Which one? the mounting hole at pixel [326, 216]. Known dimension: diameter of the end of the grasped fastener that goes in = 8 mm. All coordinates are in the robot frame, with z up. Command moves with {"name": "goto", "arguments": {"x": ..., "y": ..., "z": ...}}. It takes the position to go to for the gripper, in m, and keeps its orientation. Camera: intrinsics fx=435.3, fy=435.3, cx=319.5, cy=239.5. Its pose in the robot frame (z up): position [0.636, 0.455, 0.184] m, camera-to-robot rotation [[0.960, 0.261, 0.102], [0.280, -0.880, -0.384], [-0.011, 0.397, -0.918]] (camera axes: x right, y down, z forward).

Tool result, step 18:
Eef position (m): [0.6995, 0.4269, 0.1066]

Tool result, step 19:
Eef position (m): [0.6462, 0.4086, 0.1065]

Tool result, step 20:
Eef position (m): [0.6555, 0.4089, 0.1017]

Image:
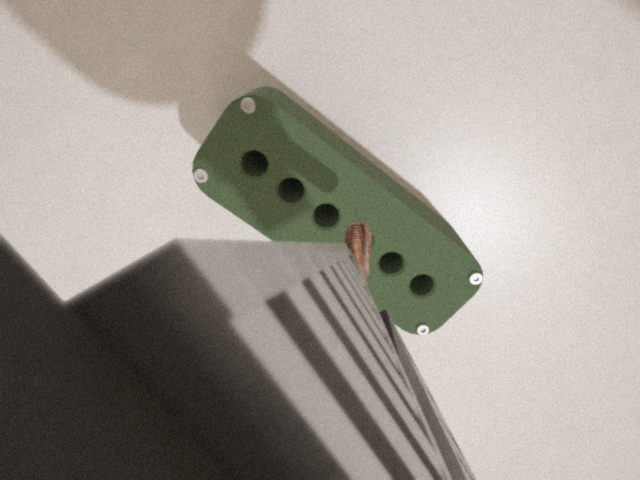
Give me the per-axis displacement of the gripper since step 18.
[-0.0440, -0.0180, -0.0049]
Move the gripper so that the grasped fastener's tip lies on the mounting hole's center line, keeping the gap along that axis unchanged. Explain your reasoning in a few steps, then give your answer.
Now at [0.6555, 0.4089, 0.1017]
Move by [-0.0084, -0.0061, 0.0000]
x: 0.6555 - 0.0084 = 0.6471
y: 0.4089 - 0.0061 = 0.4028
z: 0.1017 + 0.0000 = 0.1017
=> {"name": "goto", "arguments": {"x": 0.6471, "y": 0.4028, "z": 0.1017}}
